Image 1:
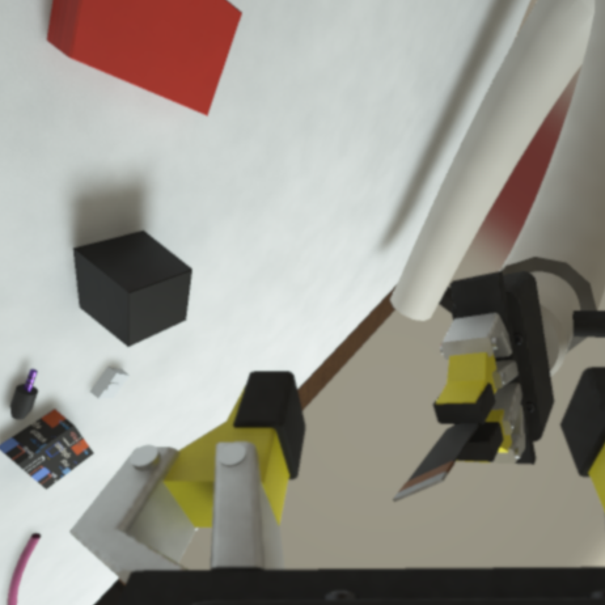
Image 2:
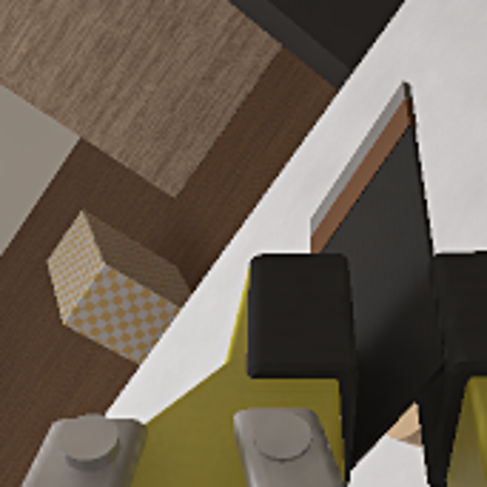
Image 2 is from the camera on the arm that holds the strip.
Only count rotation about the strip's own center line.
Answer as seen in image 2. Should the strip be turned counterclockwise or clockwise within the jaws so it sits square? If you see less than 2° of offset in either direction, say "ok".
Counterclockwise
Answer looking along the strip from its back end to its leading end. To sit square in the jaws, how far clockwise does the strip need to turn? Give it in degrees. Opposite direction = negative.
-27
